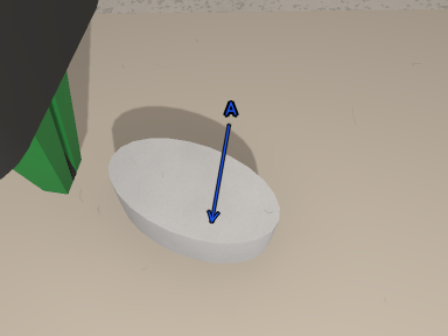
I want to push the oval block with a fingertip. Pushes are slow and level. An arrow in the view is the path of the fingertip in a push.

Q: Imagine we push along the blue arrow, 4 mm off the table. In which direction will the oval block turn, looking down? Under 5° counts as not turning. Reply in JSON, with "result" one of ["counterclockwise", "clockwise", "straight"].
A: {"result": "clockwise"}

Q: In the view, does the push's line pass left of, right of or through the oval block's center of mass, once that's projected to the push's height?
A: Right of it

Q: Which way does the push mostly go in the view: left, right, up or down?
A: down

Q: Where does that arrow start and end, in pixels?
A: From [229, 125] to [211, 221]
